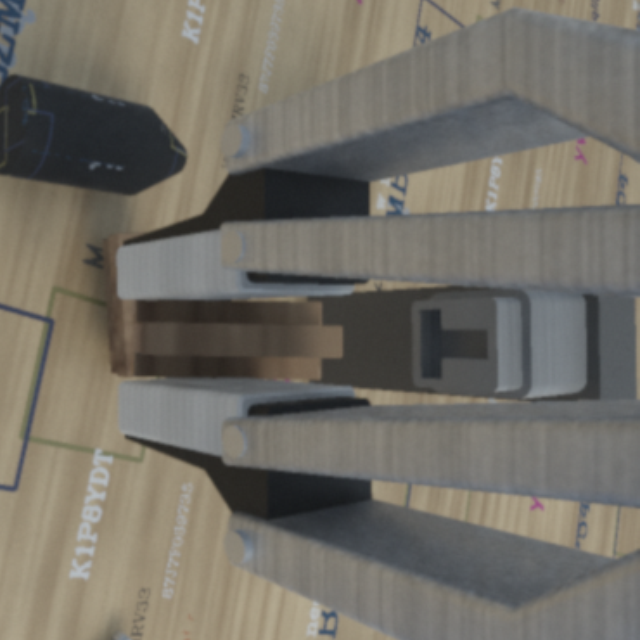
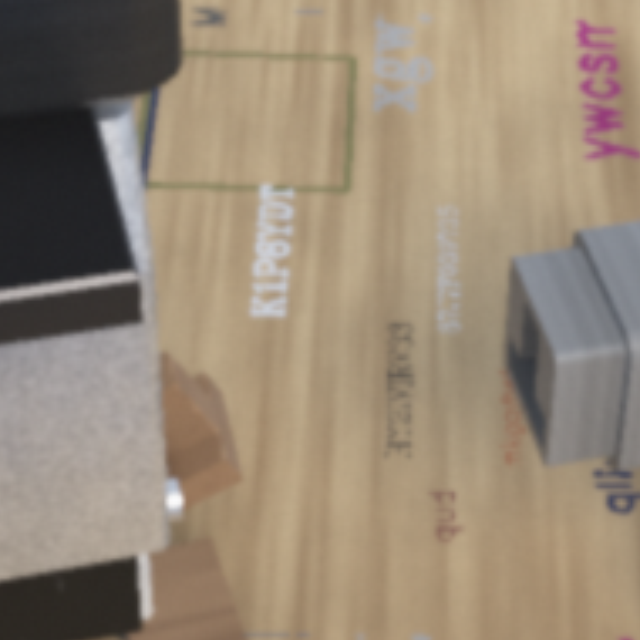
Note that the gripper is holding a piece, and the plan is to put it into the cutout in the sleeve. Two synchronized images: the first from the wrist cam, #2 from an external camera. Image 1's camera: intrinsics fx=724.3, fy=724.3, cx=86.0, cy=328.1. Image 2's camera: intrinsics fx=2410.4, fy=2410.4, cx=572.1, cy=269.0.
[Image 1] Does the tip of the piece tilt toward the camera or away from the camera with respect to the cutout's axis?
Toward
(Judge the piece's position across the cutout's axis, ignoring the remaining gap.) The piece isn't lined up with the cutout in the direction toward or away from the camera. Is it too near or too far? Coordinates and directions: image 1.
Too near
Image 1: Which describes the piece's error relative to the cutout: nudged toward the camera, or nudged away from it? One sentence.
It's nudged toward the camera.
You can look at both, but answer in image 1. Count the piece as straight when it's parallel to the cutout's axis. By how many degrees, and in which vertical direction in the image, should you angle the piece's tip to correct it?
3° up
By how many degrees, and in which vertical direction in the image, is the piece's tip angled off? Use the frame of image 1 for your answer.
3° down
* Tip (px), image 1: (327, 341)
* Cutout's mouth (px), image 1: (452, 344)
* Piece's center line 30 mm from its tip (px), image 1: (166, 338)
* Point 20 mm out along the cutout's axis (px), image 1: (392, 346)
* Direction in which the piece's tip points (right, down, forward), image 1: [1.00, 0.02, 0.04]
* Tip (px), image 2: (203, 401)
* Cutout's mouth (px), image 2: (528, 362)
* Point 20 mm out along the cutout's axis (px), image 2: (369, 388)
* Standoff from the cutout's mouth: 39.8 mm
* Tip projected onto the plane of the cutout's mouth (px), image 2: (525, 348)
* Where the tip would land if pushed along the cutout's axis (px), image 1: (457, 337)
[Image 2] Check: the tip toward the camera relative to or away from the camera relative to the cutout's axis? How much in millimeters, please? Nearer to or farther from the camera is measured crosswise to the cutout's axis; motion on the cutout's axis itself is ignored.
Away, 0.3 mm
